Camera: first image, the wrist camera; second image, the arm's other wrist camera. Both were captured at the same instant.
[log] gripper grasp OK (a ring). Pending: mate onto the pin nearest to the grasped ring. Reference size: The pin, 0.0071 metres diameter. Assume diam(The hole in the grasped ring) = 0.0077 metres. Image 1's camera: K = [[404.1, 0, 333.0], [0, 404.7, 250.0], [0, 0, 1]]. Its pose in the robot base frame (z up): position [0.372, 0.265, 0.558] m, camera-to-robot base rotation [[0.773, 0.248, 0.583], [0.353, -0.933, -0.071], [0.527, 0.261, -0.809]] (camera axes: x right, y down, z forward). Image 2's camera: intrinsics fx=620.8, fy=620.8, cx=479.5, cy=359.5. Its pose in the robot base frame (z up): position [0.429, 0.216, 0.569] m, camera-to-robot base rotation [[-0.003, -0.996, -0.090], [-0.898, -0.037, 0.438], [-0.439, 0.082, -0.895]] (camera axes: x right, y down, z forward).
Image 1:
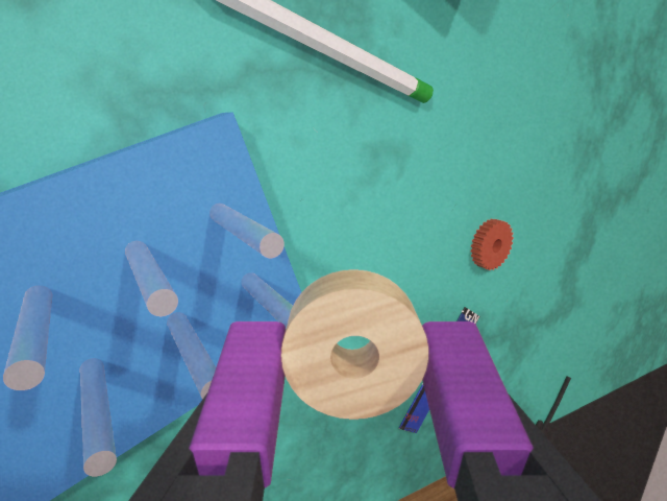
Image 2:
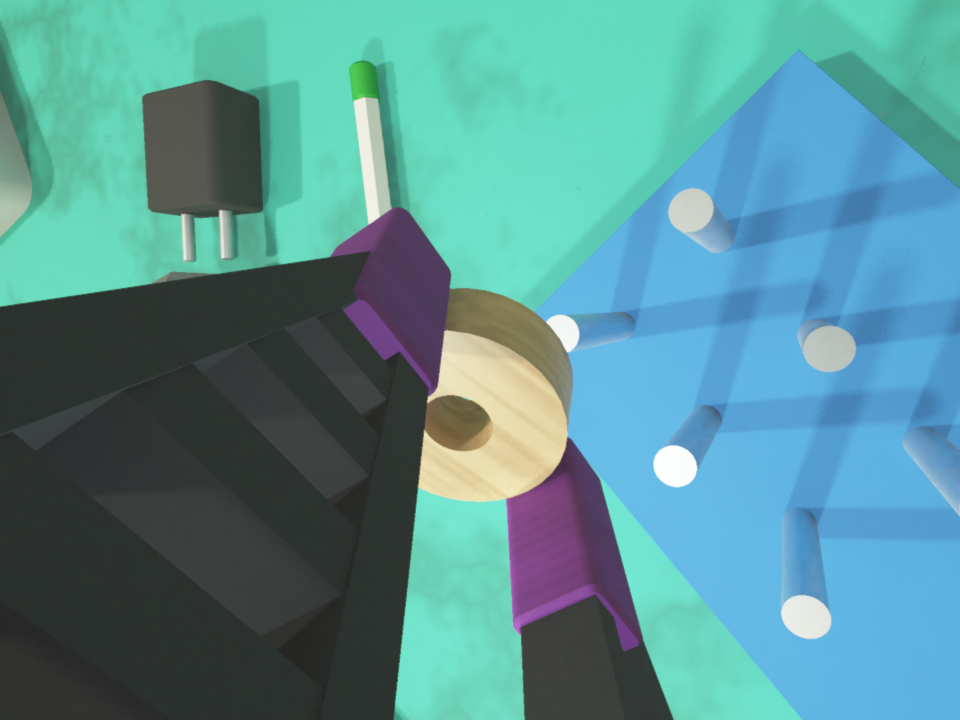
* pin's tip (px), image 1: (272, 245)
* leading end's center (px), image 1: (352, 330)
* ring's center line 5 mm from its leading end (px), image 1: (353, 344)
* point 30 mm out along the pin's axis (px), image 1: (329, 281)
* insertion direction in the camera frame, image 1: [-0.53, -0.26, 0.81]
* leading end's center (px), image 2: (473, 374)
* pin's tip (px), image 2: (560, 334)
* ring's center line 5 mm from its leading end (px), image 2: (464, 401)
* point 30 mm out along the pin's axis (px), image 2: (491, 343)
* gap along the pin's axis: 45.0 mm
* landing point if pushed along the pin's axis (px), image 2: (584, 349)
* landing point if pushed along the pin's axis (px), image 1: (257, 259)
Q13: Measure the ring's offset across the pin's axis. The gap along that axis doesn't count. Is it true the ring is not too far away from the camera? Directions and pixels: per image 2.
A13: Yes
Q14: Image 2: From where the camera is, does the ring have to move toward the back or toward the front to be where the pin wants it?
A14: back
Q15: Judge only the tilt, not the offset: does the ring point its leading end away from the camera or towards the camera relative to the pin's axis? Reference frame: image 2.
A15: away
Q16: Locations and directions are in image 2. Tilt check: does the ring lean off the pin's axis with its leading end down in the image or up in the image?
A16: up
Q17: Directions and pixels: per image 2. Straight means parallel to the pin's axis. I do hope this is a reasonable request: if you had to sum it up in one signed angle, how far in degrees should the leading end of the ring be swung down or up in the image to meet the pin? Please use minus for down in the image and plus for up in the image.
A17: -31°
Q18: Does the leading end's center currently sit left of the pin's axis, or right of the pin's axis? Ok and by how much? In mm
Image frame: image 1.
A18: 4.3 mm left
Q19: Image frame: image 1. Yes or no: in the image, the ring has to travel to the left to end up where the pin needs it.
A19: No
